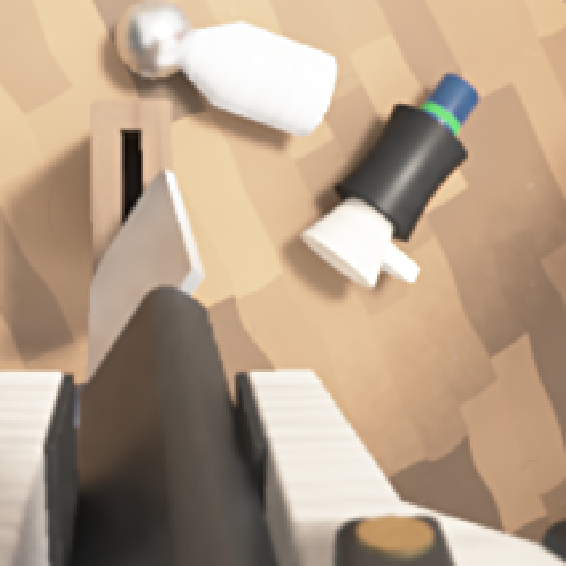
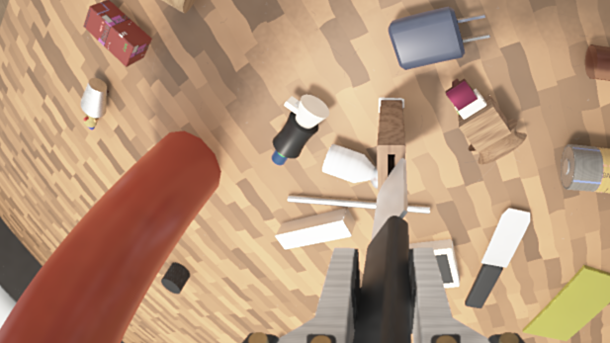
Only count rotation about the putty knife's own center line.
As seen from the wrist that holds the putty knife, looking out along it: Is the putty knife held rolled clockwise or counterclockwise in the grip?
Clockwise
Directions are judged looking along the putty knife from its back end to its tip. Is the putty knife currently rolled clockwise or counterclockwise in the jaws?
Clockwise
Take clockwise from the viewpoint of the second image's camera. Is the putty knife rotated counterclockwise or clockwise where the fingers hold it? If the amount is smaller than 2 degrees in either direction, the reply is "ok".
Clockwise
